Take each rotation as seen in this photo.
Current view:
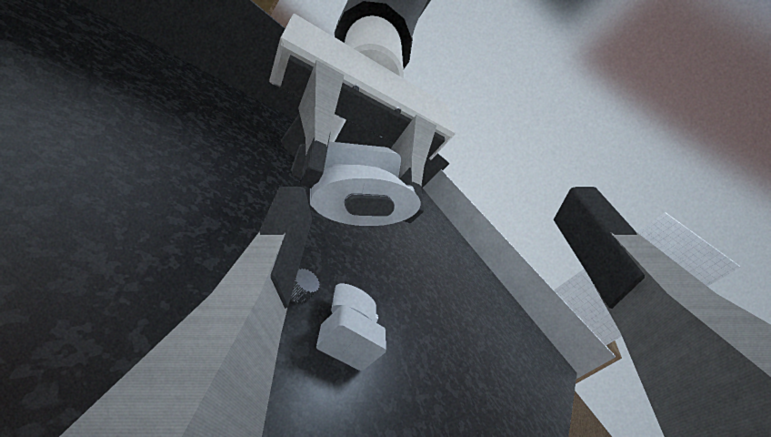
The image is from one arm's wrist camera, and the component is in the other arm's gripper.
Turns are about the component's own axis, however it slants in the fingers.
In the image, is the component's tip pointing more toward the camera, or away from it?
Toward
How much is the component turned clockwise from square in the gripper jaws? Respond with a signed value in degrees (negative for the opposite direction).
-18.0
